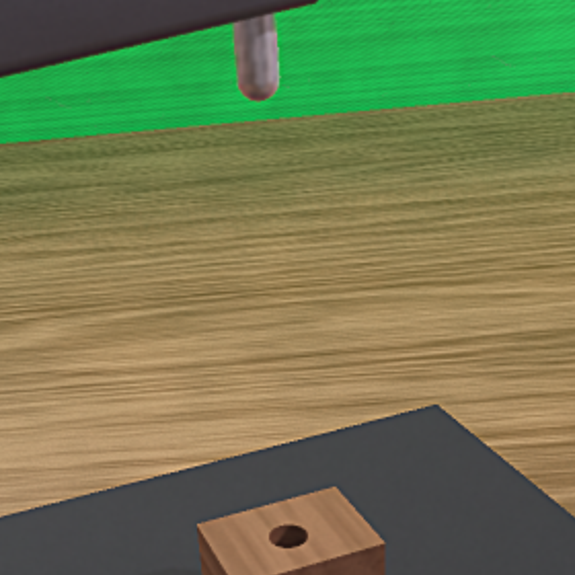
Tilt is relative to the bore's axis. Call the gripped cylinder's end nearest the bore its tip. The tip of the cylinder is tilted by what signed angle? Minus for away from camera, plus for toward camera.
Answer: +6.1°
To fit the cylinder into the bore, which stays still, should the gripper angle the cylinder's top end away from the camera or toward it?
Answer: Angle the top end 6.1 degrees toward the camera.
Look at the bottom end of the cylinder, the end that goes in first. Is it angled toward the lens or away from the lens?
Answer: toward
